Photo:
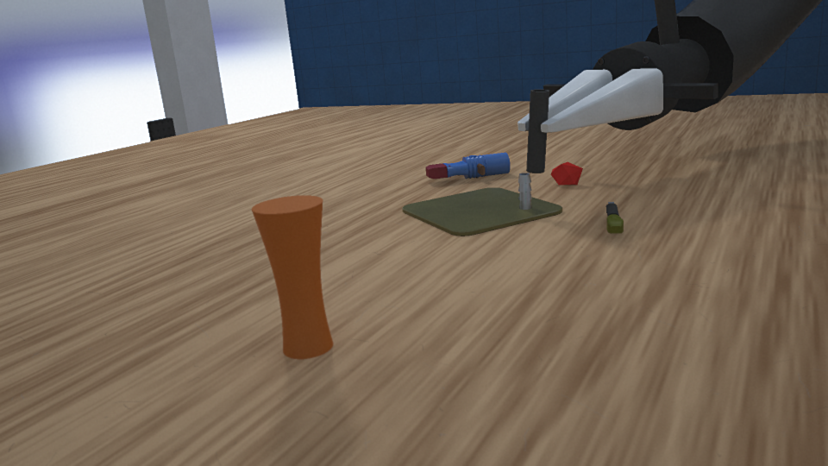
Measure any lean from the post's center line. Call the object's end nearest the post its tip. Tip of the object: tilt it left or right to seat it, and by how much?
Right by 5°
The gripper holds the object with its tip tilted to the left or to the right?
The tip is tilted to the left.
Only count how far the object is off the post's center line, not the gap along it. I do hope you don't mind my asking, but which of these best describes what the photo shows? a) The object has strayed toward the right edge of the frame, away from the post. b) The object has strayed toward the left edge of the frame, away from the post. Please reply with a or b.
a
